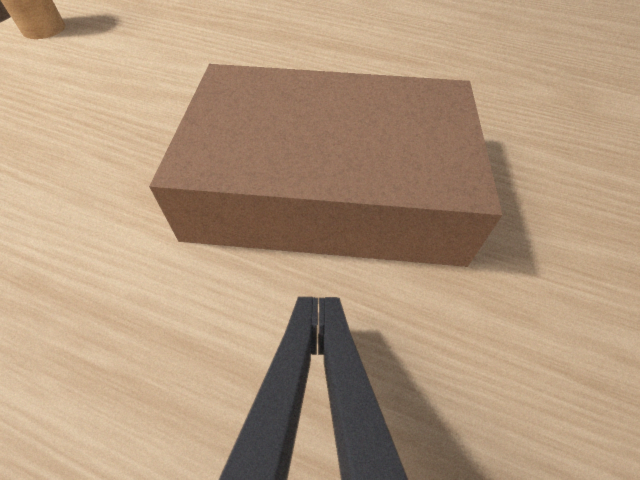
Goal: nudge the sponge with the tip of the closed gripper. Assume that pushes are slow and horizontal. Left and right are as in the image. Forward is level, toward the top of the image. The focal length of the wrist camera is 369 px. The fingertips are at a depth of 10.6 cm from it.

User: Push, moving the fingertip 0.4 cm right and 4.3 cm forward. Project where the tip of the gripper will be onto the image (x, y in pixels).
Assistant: (330, 197)

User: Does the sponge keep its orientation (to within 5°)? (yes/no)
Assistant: yes
